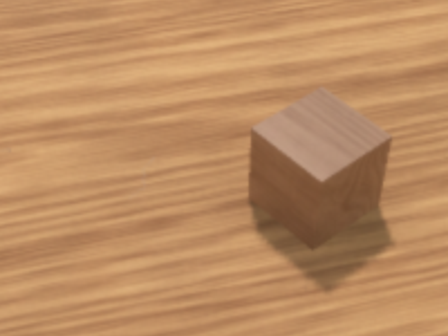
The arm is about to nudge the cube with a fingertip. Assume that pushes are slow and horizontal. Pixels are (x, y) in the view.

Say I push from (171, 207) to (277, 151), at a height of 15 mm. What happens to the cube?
It slides, and turns clockwise by about 25° (seen from above).
